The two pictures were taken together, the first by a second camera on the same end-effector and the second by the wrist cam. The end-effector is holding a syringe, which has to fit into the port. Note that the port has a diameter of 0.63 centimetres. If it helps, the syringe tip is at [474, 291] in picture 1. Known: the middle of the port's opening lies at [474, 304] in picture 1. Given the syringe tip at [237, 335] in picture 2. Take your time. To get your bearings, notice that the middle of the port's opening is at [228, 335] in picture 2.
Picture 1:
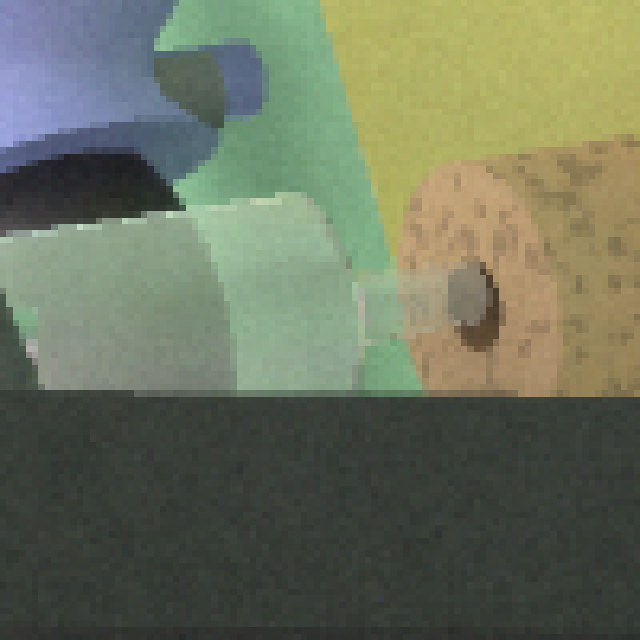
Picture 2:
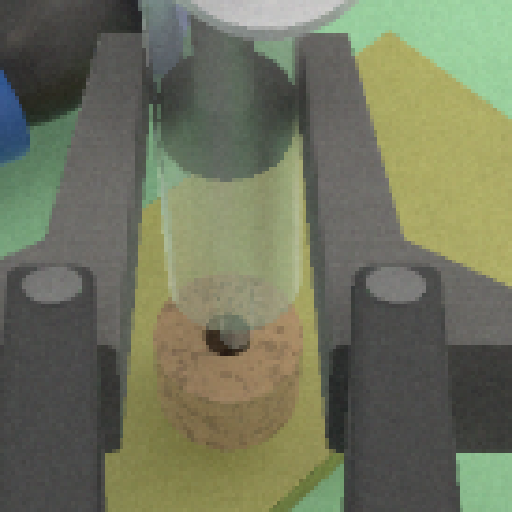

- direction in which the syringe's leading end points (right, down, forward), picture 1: [0.97, -0.15, 0.21]
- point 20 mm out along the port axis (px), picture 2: [228, 247]

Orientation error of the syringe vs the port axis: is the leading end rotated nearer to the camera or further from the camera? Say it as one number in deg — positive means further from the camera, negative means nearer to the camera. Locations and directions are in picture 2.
-4.9

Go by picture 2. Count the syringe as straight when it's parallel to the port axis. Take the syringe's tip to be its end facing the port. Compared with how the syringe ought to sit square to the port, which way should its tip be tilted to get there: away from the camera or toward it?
Away from the camera
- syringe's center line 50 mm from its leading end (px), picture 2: [223, 53]
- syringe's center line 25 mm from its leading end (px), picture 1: [116, 347]
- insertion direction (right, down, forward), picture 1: [0.94, -0.16, 0.30]
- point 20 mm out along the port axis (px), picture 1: [203, 351]

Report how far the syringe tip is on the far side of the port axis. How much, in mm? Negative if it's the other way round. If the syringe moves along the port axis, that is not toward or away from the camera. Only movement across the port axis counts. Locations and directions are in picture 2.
-0.2

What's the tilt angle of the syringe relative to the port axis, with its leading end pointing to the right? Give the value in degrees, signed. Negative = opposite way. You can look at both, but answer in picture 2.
2.1

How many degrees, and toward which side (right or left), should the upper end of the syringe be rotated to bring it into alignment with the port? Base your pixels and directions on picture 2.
2.1° to the right
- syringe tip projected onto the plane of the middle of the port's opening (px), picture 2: [237, 336]
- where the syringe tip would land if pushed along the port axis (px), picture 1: [478, 291]
